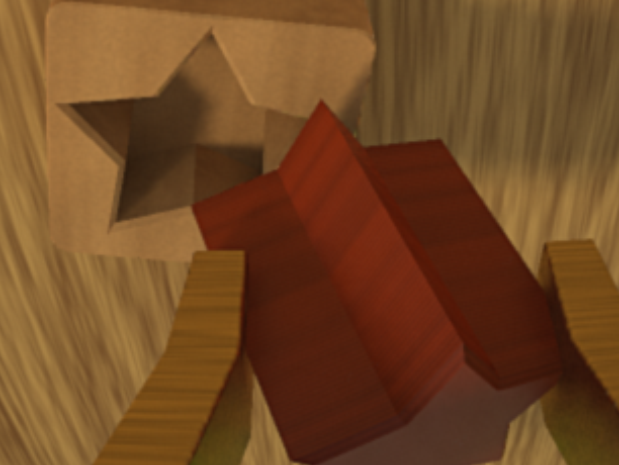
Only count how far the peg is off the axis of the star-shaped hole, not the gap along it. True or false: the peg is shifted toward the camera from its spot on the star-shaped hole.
False
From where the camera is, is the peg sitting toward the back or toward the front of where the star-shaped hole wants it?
back
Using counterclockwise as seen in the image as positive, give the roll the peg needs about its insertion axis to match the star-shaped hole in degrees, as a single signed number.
-10
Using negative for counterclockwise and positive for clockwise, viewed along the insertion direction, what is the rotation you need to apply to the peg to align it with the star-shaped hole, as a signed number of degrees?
+10°
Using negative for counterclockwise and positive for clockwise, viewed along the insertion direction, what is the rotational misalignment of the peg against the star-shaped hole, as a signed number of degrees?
-10°
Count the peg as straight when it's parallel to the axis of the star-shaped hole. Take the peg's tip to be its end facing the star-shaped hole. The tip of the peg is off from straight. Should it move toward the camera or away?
away
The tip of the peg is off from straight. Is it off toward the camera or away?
toward
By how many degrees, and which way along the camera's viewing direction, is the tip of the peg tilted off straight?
5° toward the camera
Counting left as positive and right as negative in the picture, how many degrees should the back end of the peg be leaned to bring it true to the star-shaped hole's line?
16°
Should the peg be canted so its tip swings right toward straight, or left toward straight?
Right
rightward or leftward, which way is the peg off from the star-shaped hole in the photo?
rightward
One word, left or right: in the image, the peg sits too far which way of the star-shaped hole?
right
